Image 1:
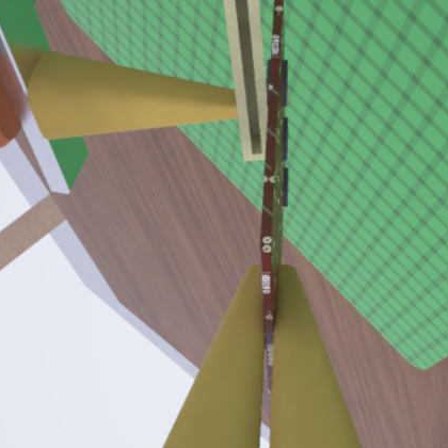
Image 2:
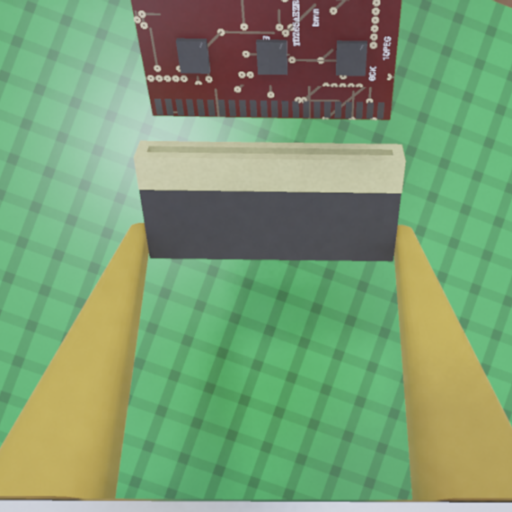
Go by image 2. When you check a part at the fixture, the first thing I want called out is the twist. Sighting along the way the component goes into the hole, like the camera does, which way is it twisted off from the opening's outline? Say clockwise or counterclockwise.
clockwise

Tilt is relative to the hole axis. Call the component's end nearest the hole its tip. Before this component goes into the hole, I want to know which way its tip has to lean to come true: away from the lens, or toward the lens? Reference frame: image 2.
Toward the lens

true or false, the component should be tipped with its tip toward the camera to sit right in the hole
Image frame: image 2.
true

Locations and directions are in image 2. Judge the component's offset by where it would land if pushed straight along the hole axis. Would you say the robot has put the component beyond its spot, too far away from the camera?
Yes

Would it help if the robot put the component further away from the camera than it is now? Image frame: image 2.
No

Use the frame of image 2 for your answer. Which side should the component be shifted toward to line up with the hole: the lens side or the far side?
the lens side
